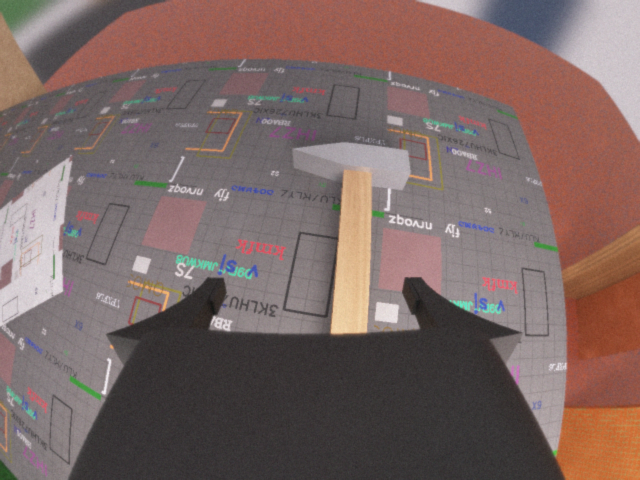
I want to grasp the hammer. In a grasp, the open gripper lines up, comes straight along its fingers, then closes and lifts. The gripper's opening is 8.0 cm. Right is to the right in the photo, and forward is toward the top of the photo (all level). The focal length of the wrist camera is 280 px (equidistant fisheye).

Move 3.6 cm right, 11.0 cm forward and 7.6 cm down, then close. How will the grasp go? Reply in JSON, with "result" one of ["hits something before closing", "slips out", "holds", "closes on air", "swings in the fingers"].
{"result": "holds"}

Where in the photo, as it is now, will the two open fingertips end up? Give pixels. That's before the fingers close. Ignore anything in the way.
(311, 183) and (401, 185)

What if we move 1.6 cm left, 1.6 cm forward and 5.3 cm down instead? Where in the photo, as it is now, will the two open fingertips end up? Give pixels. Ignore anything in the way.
(228, 281) and (352, 282)

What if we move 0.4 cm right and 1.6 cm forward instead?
(237, 252) and (407, 252)

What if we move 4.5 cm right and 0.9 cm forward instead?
(325, 267) and (481, 263)

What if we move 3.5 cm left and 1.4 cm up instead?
(145, 271) and (327, 275)

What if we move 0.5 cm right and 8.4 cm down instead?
(266, 315) and (375, 314)

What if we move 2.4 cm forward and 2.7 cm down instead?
(244, 257) and (385, 256)

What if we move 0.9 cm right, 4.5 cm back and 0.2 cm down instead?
(240, 388) and (427, 383)
